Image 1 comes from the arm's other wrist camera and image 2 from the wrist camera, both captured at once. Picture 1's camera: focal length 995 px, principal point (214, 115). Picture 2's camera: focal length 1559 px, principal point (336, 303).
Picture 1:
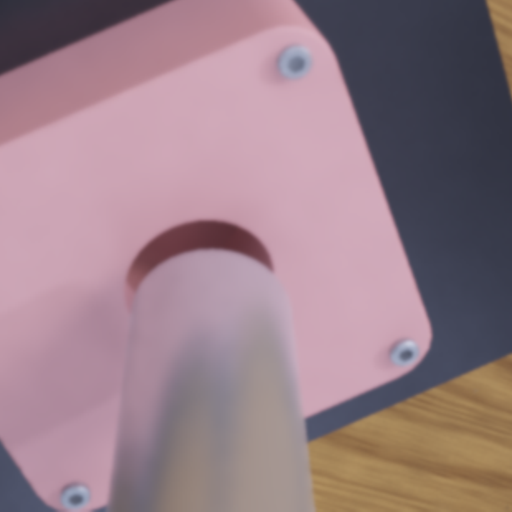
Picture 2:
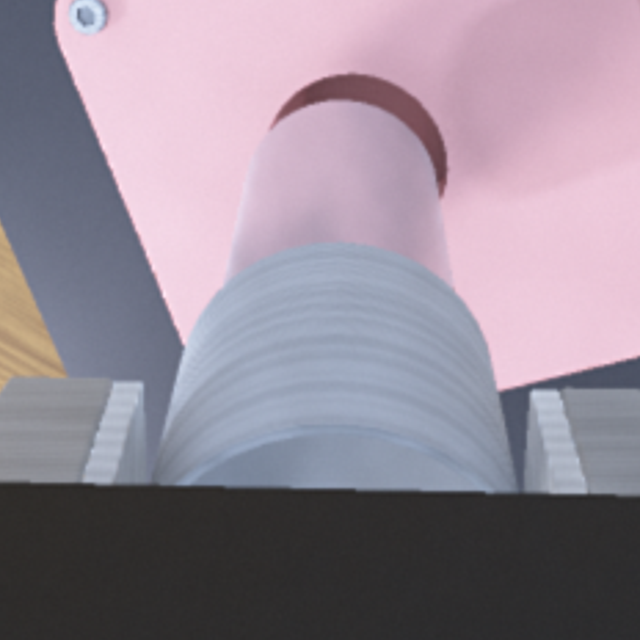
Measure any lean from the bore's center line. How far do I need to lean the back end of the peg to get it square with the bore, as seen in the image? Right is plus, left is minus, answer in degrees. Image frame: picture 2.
-10.6°
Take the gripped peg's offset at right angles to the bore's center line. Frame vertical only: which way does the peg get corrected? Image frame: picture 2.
Toward the top
